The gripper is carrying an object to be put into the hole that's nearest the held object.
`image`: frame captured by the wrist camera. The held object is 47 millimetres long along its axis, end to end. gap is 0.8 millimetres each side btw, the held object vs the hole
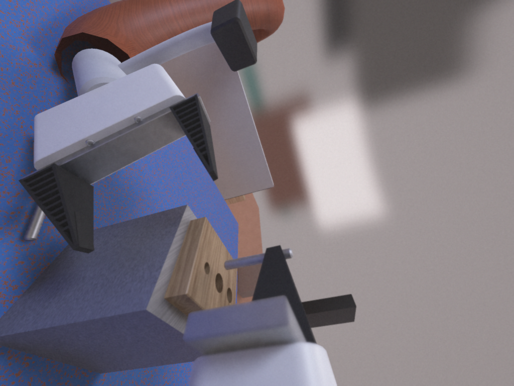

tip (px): [225, 265]
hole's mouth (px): [207, 268]
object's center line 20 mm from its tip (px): [252, 260]
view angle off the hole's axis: 63 deg
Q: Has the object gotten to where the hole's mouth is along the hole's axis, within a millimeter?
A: no
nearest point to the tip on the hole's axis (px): [221, 265]
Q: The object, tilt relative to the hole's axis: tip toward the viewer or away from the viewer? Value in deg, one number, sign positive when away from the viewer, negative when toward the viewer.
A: 4
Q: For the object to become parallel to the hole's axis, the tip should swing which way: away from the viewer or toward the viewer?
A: toward
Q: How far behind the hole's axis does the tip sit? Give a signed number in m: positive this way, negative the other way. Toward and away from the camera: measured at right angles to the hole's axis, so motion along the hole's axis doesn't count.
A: 0.0067
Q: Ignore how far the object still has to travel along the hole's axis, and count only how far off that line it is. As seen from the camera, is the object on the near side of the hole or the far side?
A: far
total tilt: 4 deg
